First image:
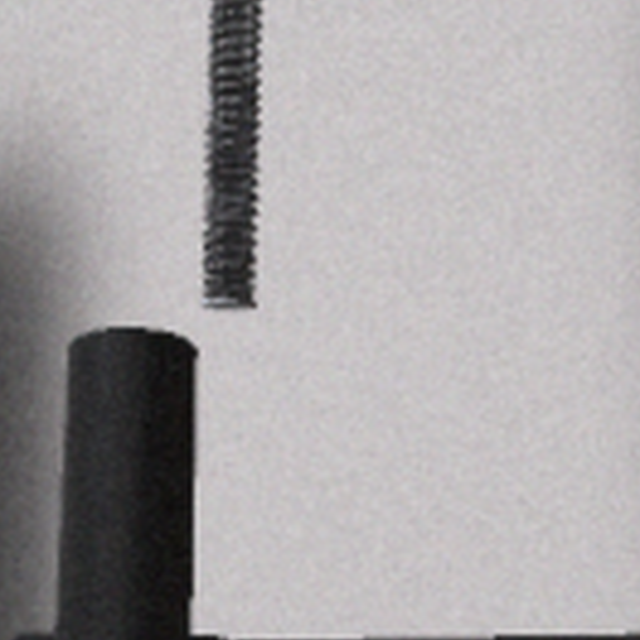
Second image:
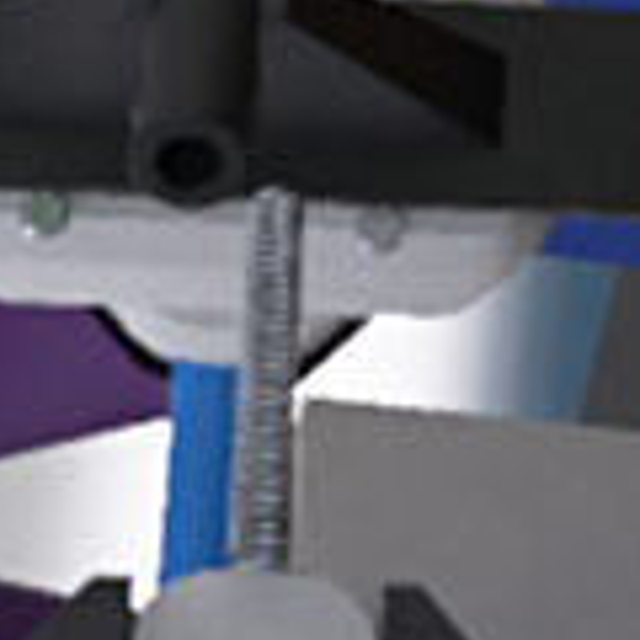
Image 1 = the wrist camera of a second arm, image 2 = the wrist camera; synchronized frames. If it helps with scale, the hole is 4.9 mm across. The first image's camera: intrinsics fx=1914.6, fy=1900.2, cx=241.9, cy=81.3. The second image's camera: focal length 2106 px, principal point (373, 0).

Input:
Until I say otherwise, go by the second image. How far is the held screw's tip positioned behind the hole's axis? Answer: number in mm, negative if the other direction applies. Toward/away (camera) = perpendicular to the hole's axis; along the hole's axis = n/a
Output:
+1.7
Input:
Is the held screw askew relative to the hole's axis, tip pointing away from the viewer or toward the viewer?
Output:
toward
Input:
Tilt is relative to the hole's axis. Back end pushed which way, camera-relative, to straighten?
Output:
Toward the camera.
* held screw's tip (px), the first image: (228, 309)
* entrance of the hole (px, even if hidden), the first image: (133, 343)
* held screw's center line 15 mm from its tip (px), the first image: (233, 95)
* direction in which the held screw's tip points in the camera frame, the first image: [-0.02, 0.97, -0.22]
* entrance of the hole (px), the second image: (189, 164)
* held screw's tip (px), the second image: (276, 207)
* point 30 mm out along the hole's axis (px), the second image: (156, 459)
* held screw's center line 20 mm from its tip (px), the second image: (265, 435)
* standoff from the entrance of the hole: 2.0 mm
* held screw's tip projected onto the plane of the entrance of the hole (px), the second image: (277, 190)
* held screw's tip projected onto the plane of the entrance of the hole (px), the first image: (228, 338)
